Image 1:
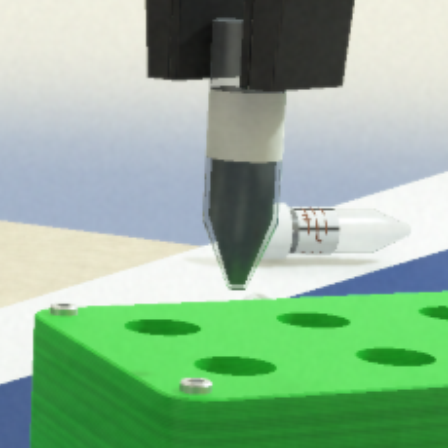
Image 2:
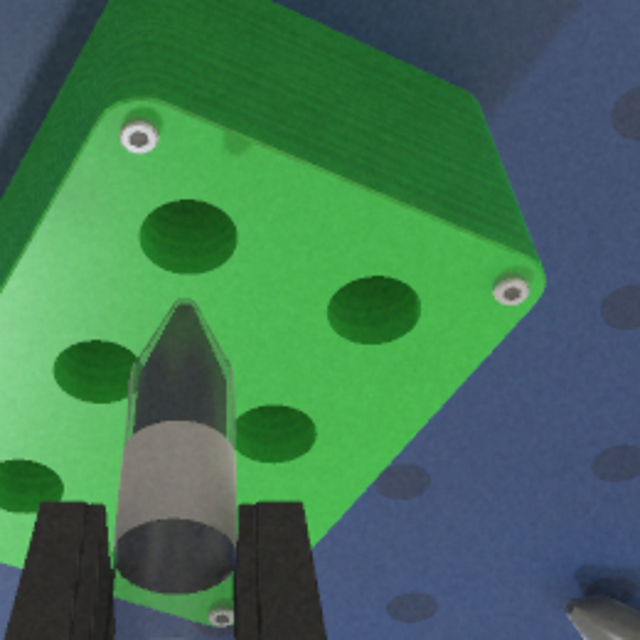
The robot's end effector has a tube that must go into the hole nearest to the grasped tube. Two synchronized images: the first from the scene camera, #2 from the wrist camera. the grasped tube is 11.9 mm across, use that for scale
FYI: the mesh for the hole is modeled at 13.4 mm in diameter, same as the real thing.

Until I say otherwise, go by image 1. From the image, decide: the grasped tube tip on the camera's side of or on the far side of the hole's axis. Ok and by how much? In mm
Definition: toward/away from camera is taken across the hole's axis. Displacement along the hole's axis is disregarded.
camera's side, 1 mm
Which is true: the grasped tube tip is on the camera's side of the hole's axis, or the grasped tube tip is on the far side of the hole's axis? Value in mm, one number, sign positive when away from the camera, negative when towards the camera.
-1
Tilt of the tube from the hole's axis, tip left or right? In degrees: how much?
0°
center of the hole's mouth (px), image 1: (235, 365)
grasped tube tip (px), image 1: (236, 288)
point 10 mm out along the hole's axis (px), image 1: (238, 304)
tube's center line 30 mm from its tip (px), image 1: (247, 97)
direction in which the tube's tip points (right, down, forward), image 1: [-0.05, 0.97, 0.22]
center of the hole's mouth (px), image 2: (188, 237)
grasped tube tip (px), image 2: (185, 305)
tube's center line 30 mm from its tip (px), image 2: (175, 545)
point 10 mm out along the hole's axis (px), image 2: (186, 294)
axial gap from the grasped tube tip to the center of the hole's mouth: 13 mm
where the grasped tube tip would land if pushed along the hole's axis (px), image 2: (188, 233)
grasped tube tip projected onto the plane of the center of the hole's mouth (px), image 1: (232, 366)
